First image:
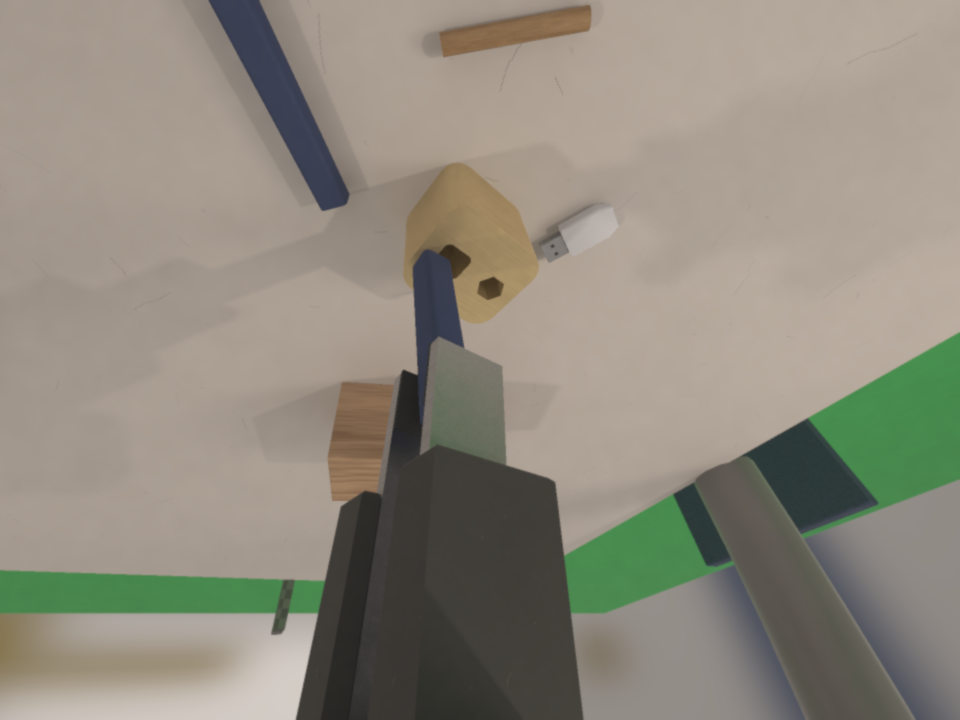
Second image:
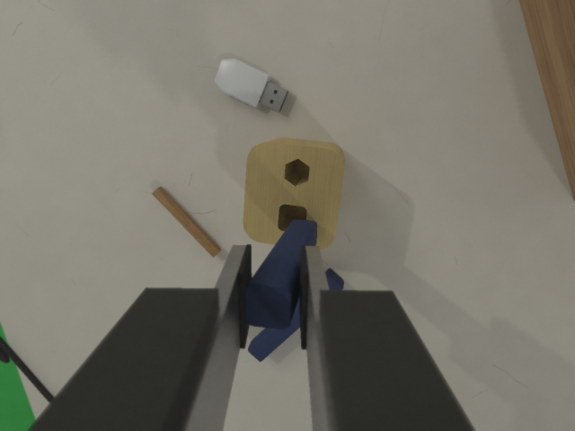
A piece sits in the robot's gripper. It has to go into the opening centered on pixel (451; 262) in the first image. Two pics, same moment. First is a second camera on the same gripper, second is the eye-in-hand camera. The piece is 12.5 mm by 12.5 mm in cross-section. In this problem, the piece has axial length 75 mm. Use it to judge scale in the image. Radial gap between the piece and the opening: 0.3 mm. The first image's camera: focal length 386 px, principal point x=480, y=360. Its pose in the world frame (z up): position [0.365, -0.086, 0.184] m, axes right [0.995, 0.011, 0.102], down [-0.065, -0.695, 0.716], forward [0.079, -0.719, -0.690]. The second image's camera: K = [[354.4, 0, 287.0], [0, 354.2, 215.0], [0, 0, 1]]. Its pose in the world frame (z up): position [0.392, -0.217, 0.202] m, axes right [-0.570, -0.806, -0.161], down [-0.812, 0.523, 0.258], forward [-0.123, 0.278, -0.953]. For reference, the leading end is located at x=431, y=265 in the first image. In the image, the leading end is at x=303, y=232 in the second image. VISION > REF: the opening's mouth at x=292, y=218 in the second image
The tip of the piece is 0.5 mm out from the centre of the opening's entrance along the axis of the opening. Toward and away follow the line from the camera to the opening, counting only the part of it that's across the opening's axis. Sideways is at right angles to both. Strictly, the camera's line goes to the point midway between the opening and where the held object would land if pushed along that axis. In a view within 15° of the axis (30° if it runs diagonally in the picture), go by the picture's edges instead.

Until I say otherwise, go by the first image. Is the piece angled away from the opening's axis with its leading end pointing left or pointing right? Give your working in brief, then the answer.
Leading end at x=431, y=265
30 mm back along its center line: x=436, y=313
If it were straight, that would be at x=432, y=312
The difference has a component of 3.9 px right
At about 2.83 px/mm, that's 3.9 / 2.83 = 1.4 mm
Its rear end leans asin(1.4 / 30) = 3° that way, so its leading end points left
Answer: left
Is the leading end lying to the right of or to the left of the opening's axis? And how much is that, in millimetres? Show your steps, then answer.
Leading end at x=431, y=265, opening at x=451, y=262
Gap along the axis ≈ 0.5 mm
Pushed straight in, it lands at x=431, y=265
Its miss has a component of 20.4 px left
Scale that way ≈ 2.45 px/mm
Offset = 20.4 / 2.45 = 8.3 mm
Answer: left, 8.3 mm
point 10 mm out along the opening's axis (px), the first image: x=452, y=276
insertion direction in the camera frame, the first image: [-0.10, -0.72, 0.69]
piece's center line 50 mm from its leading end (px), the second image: x=284, y=271
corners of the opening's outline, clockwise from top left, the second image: x=279, y=203, x=307, y=207, x=304, y=234, x=277, y=230
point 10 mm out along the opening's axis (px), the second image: x=288, y=225
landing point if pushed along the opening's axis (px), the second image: x=303, y=232
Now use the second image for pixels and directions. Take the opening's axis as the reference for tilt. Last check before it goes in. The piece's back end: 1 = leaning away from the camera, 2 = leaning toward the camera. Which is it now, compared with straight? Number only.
2
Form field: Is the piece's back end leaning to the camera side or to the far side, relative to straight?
The back end leans 2° to the camera side.
